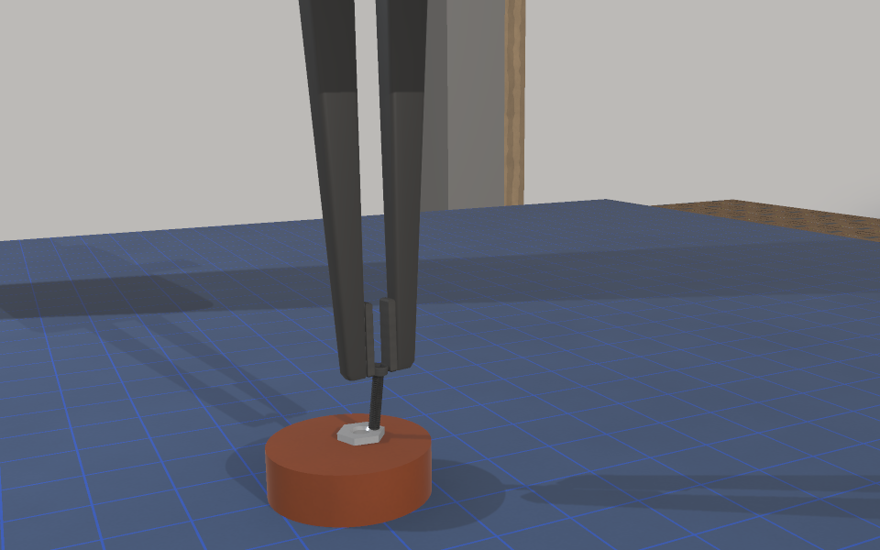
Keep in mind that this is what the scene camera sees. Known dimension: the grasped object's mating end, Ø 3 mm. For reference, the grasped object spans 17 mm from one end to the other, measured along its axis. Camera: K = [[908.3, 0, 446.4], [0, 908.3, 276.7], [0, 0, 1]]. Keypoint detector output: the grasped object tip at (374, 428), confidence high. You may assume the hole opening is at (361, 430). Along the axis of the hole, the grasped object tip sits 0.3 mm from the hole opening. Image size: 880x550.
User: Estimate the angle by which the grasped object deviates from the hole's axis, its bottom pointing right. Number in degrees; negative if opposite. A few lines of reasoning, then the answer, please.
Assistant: Bottom at (374, 428)
10 mm back along its center line: (376, 391)
If it were straight, that would be at (373, 390)
The difference has a component of 3.7 px right
At about 3.95 px/mm, that's 3.7 / 3.95 = 0.9 mm
Its top leans asin(0.9 / 10) = 5° that way, so its bottom points left
So: -5

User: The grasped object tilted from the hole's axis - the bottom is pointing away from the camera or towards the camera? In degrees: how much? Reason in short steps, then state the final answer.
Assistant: If it were straight, the grasped object would be seen about 69° from end-on
It's seen about 66° from end-on
Its top leans 69 - 66 = 3° towards the camera, so its bottom points away from the camera
So: away, 3 deg

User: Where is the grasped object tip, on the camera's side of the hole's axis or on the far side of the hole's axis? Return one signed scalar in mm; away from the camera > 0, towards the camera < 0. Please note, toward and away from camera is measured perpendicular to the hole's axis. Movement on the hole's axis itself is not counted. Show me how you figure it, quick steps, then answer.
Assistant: Bottom at (374, 428), hole at (361, 430)
Gap along the axis ≈ 0.3 mm
Pushed straight in, it lands at (374, 429)
Its miss has a component of 0.4 px away from the camera
Scale that way ≈ 1.4 px/mm
Offset = 0.4 / 1.4 = 0.3 mm
So: 0.3

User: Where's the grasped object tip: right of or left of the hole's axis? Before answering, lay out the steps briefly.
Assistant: Bottom at (374, 428), hole at (361, 430)
Gap along the axis ≈ 0.3 mm
Pushed straight in, it lands at (374, 429)
Its miss has a component of 13.2 px right
Scale that way ≈ 3.92 px/mm
Offset = 13.2 / 3.92 = 3.4 mm
So: right
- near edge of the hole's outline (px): (361, 433)
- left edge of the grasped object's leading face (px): (368, 427)
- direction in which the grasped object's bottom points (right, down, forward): [-0.09, 0.97, 0.24]
